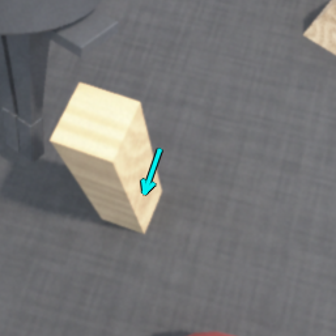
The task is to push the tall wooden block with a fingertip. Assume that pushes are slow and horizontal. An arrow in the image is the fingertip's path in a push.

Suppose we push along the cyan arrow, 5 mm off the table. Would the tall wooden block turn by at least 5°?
Yes.
